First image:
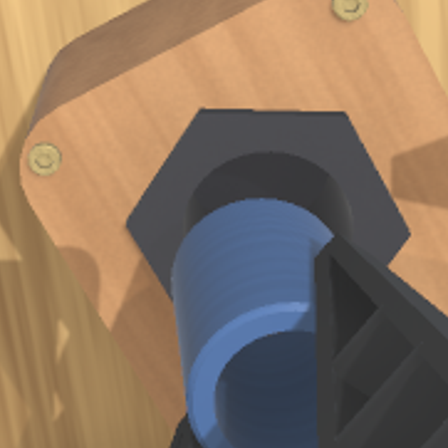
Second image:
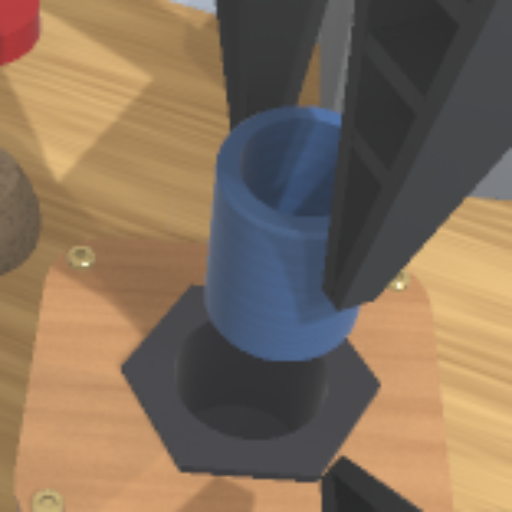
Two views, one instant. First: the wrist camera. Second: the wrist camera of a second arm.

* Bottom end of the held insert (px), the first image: (258, 279)
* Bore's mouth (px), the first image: (267, 230)
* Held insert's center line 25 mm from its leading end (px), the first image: (287, 388)
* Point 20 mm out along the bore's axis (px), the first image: (278, 302)
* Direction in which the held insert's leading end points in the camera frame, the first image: [0.00, -0.28, 0.96]
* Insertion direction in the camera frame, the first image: [0.06, -0.30, 0.95]
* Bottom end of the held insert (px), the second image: (281, 296)
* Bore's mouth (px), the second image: (250, 374)
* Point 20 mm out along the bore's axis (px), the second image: (264, 290)
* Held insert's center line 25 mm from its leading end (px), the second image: (303, 178)
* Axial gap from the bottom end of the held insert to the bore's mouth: 17.4 mm
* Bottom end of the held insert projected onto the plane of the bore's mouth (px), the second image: (268, 368)
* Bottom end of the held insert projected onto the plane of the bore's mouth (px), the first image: (250, 218)

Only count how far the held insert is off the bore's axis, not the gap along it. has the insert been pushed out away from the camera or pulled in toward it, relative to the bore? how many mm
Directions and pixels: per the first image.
pulled in toward the camera, 2.1 mm

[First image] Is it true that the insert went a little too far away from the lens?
No

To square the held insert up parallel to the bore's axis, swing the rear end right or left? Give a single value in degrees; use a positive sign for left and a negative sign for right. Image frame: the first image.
+4

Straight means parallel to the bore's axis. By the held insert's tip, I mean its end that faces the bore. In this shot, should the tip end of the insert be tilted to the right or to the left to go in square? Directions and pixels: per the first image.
It should be tilted to the right.

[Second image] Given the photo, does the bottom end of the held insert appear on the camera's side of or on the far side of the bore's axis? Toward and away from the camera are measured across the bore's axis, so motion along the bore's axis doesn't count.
Far side
